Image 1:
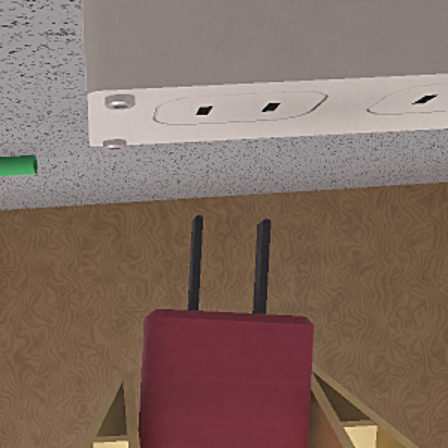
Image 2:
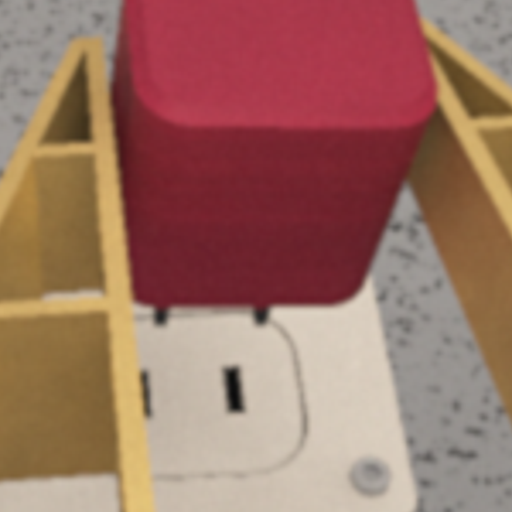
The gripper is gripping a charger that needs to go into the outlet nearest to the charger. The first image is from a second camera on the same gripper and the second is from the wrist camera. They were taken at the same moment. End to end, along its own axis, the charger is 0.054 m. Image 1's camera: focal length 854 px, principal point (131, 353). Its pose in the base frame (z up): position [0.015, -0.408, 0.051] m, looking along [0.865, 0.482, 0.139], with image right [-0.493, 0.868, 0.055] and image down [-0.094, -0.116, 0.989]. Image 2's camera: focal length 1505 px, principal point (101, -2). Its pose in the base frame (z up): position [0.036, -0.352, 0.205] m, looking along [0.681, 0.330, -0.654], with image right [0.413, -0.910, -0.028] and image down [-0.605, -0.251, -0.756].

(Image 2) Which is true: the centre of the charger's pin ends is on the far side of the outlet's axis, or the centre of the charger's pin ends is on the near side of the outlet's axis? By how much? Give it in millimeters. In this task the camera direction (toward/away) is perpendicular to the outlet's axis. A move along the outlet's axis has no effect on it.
0 mm
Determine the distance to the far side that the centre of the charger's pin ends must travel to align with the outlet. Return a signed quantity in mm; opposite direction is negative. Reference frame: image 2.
0
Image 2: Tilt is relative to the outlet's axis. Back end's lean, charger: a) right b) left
a
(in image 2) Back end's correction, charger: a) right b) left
b
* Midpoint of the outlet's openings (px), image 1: (237, 109)
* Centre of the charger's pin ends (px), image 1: (230, 218)
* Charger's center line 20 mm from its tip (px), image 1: (225, 324)
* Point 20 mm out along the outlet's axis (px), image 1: (242, 216)
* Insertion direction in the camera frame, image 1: [-0.06, -1.00, -0.07]
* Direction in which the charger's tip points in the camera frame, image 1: [0.05, -1.00, -0.02]
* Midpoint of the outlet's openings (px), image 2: (187, 392)
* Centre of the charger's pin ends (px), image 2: (207, 305)
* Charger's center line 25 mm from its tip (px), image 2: (237, 190)
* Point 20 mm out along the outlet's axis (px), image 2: (189, 309)
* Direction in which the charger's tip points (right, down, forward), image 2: [-0.09, 0.68, 0.73]
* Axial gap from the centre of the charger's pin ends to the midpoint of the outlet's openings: 20 mm
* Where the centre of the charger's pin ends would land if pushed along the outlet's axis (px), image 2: (203, 389)
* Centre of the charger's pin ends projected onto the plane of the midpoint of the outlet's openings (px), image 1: (225, 109)
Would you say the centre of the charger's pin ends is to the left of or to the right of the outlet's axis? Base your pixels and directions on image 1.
Left
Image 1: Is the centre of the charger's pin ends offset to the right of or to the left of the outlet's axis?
Left
